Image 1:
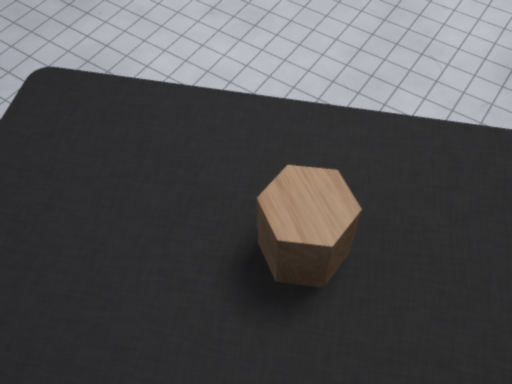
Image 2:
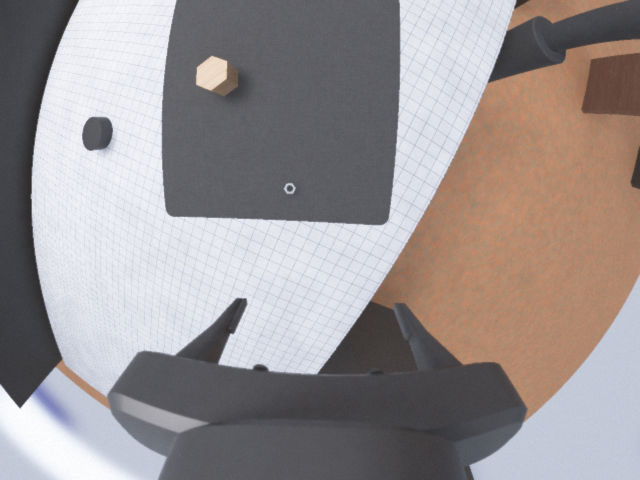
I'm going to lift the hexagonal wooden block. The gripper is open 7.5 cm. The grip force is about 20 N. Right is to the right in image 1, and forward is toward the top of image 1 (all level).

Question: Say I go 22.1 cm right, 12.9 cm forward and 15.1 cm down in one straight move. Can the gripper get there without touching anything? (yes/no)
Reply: yes
